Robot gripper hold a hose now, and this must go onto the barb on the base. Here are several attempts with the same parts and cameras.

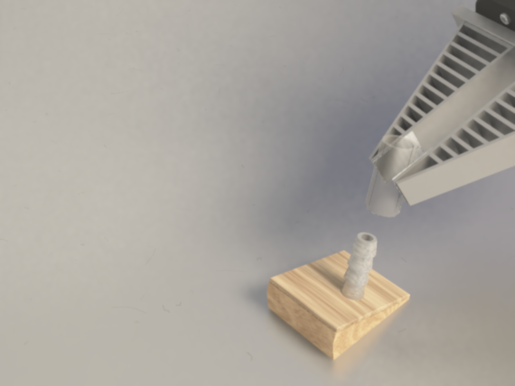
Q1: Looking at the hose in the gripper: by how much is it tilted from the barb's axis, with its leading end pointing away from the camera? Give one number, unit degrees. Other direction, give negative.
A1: 0
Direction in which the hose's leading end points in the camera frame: [-0.16, 0.87, 0.46]

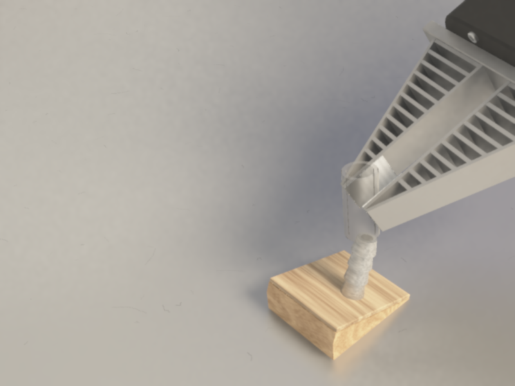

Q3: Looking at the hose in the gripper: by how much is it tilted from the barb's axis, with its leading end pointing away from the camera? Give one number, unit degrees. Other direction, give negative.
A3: +9
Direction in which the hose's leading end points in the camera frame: [0.10, 0.83, 0.54]
